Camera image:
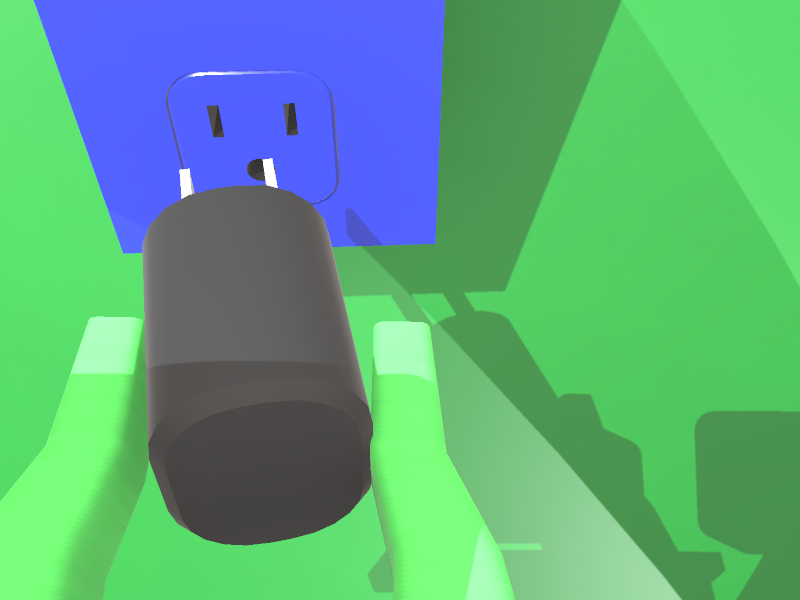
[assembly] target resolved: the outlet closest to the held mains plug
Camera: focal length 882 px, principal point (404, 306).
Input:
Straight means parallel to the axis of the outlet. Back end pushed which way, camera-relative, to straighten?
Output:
Away from the camera.
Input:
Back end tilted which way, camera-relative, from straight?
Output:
Toward the camera.
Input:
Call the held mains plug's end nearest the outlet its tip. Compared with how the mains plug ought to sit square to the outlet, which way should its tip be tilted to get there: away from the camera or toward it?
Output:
Toward it
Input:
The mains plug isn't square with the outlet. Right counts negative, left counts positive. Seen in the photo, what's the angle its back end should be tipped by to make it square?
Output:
9°
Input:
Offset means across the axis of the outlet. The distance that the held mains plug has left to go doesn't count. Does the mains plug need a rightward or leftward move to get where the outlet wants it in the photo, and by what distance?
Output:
Rightward, 2.9 mm
